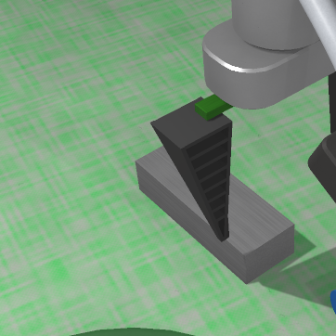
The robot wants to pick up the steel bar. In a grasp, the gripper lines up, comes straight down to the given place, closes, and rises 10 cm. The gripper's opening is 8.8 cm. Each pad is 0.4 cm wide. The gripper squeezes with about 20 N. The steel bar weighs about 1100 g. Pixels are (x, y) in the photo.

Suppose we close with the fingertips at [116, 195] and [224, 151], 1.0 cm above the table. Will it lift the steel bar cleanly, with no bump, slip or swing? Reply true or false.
false
